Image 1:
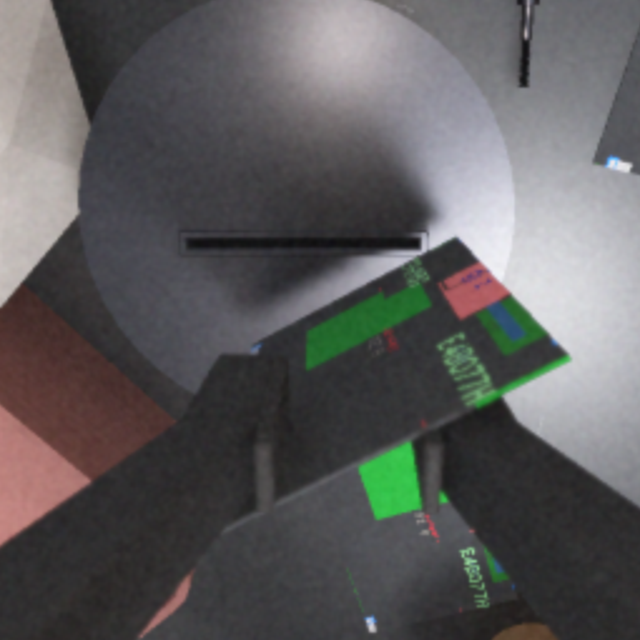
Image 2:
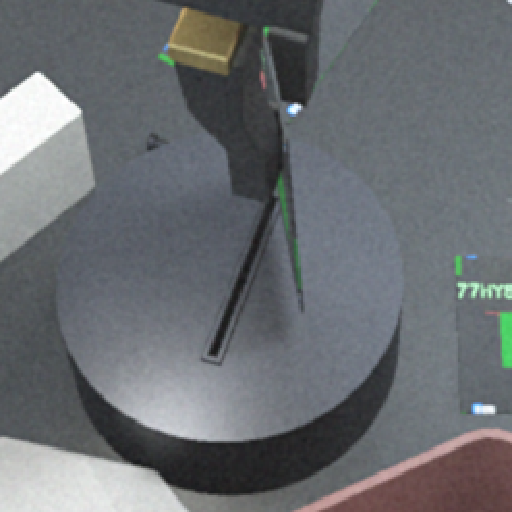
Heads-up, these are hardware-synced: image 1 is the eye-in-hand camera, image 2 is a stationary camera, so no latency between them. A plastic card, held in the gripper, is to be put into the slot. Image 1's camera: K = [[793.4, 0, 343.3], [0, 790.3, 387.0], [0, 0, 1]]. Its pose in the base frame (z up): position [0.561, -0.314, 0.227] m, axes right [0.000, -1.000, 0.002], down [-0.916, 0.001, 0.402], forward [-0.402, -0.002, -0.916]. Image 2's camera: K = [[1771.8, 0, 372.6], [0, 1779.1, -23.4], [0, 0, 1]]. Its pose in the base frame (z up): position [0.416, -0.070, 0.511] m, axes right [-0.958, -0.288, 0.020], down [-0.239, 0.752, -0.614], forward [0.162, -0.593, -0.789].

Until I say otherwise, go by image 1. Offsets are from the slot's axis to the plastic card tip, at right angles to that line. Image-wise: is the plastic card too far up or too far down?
Too far down
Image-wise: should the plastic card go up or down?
Up
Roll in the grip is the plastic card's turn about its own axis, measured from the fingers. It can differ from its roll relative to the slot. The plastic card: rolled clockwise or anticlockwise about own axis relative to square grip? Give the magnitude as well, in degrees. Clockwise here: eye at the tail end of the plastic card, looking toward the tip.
28 deg anticlockwise
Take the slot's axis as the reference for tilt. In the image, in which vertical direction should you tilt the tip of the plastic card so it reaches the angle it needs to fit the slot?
Up
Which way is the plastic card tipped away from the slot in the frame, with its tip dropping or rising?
dropping
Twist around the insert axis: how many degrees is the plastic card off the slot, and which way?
28°, counterclockwise
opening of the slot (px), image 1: [303, 244]
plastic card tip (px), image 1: [353, 292]
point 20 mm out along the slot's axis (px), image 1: [299, 266]
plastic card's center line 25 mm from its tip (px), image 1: [358, 322]
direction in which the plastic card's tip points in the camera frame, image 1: [-0.03, -0.36, 0.93]
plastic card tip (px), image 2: [286, 234]
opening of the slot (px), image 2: [244, 273]
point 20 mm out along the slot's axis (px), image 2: [241, 239]
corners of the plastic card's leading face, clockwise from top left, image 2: [271, 164], [273, 164], [303, 309], [300, 309]
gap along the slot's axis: 0.0080 m
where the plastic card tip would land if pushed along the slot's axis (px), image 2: [287, 248]
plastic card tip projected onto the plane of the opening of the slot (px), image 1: [352, 282]
